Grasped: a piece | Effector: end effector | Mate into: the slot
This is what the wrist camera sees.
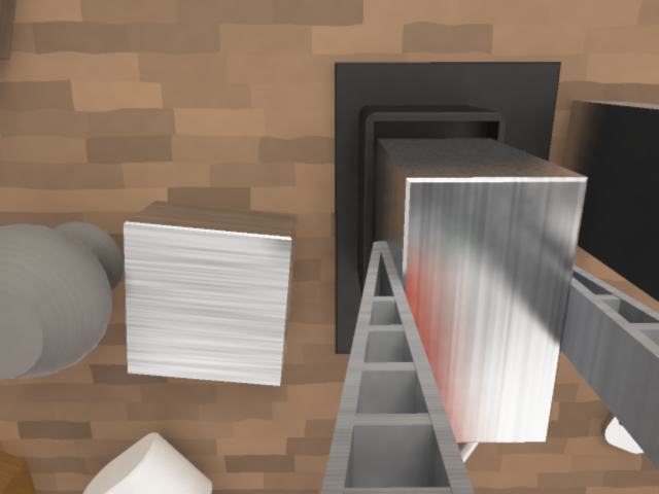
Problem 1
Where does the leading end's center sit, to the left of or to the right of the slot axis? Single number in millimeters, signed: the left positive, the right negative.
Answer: 2.0
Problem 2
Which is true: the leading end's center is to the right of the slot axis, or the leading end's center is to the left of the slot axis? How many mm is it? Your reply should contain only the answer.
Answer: 2.0 mm left
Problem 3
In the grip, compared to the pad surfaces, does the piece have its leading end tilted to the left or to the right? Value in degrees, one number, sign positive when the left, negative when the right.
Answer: 0
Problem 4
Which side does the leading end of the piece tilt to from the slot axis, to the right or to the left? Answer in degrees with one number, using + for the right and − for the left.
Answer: 0
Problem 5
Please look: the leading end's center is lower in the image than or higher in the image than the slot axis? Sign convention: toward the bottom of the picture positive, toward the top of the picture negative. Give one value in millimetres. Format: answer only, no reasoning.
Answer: 1.0
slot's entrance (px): (431, 221)
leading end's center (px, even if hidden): (428, 233)
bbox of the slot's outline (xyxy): [370, 120, 499, 310]
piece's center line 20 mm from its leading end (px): (445, 261)
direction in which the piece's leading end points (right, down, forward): [-0.01, -0.32, 0.95]
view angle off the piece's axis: 20°
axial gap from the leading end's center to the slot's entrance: 7.8 mm
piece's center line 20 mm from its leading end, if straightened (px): (445, 261)
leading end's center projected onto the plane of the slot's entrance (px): (423, 225)
